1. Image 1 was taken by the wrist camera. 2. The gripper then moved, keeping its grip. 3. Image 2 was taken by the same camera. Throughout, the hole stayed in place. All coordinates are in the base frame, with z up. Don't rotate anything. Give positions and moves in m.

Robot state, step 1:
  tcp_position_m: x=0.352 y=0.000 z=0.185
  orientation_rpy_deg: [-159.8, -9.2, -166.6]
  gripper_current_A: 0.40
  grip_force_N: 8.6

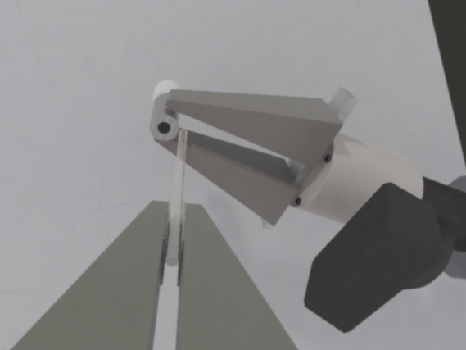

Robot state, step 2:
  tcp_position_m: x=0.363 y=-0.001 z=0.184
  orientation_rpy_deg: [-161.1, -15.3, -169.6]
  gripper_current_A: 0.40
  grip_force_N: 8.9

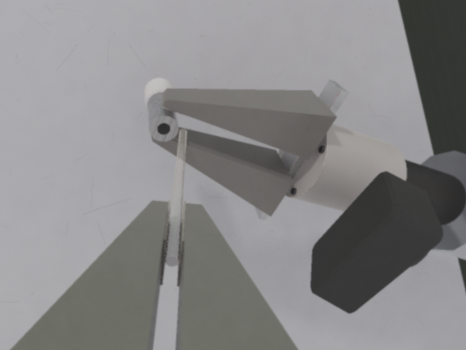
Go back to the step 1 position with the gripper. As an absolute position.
x=0.352 y=0.000 z=0.185
